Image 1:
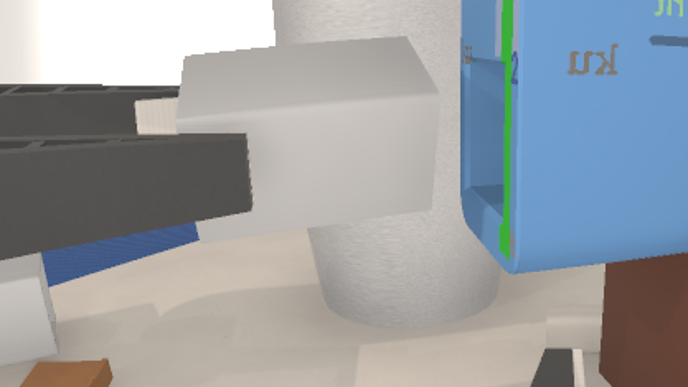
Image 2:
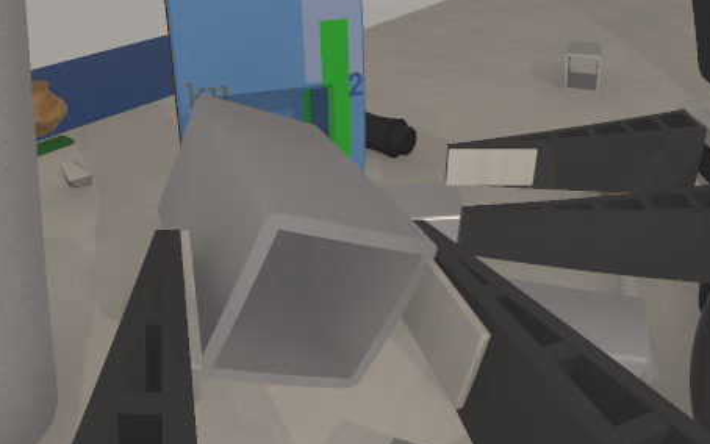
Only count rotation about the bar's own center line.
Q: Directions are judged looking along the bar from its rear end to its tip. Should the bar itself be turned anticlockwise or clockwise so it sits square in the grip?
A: Anticlockwise

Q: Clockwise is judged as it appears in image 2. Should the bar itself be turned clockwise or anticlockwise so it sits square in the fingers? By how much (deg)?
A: Anticlockwise, 18°
